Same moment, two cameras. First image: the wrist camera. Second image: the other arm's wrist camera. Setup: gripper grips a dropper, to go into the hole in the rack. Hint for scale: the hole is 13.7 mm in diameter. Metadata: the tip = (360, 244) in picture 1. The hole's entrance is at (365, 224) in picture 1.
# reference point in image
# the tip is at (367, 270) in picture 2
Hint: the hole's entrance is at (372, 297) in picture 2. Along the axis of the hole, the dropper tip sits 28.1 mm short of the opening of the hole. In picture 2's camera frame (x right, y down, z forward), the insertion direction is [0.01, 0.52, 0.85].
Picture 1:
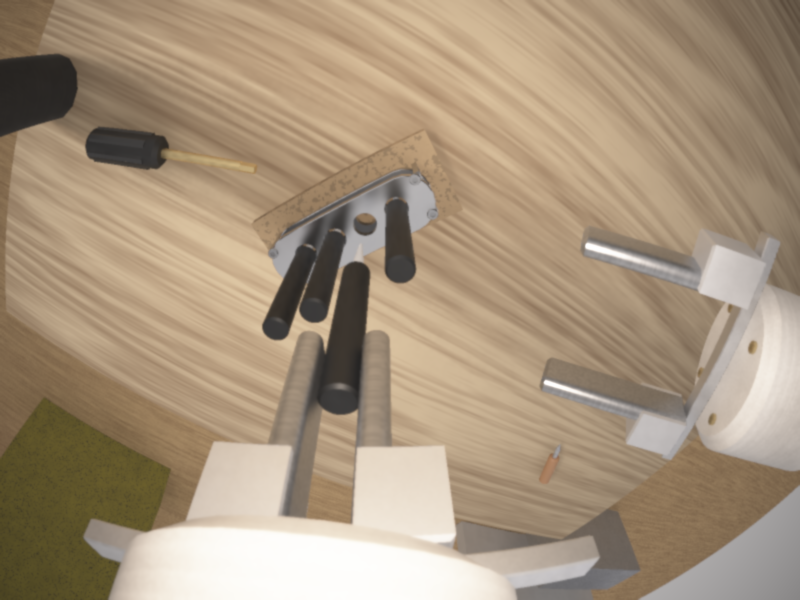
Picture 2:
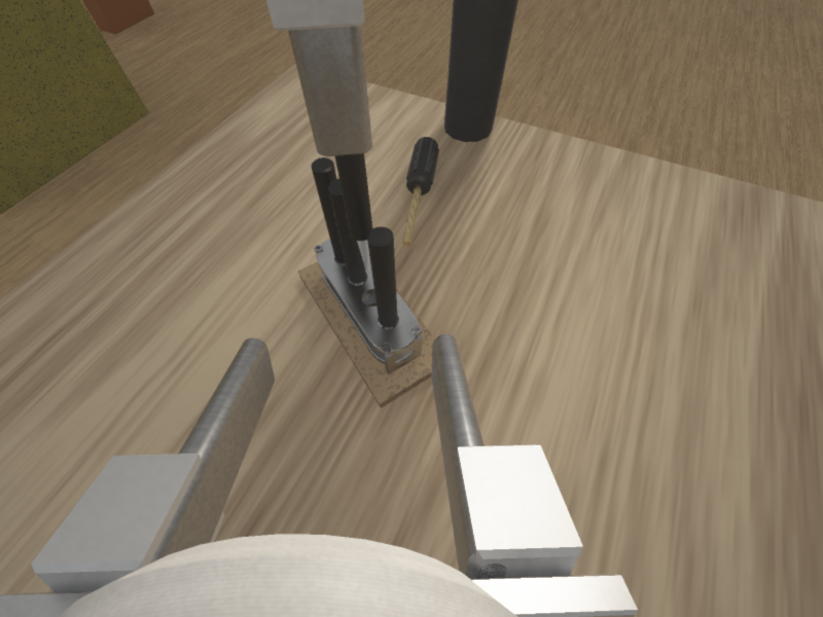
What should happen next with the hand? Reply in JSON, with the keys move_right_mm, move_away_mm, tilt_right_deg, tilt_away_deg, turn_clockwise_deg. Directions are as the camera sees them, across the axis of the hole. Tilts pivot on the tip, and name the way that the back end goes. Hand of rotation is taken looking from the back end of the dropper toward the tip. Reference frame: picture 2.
{"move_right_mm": 0.4, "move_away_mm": -0.7, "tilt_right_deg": 0, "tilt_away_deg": 0, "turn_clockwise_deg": 0}
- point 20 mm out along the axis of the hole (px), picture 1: (363, 237)
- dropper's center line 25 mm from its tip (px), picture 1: (357, 266)
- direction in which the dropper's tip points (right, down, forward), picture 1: [-0.03, -0.50, 0.86]
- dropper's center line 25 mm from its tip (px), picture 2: (363, 242)
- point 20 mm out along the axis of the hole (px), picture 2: (369, 279)
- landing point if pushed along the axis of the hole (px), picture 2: (371, 296)
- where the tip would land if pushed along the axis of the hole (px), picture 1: (363, 225)
